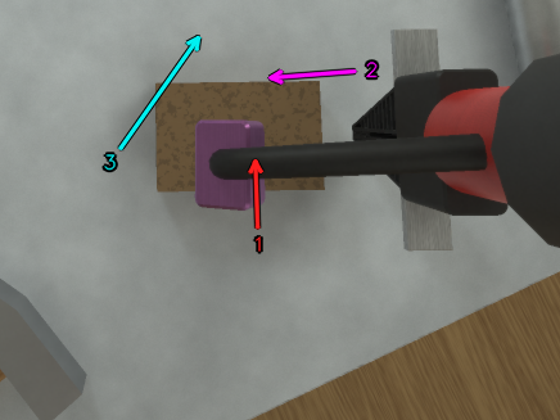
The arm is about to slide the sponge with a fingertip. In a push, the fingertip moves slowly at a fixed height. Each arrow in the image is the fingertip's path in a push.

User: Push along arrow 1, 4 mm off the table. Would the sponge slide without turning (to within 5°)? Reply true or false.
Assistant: false
